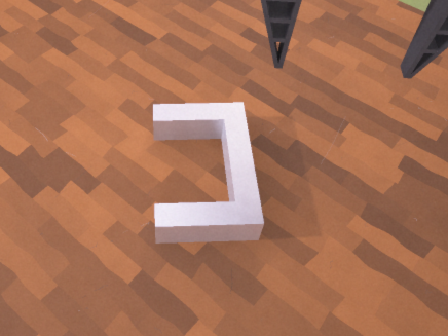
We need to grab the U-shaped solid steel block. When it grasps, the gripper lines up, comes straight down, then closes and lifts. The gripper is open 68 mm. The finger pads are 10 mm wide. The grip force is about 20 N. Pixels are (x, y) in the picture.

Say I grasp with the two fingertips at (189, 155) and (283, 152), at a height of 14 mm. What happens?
It's held firmly, and lifts cleanly.
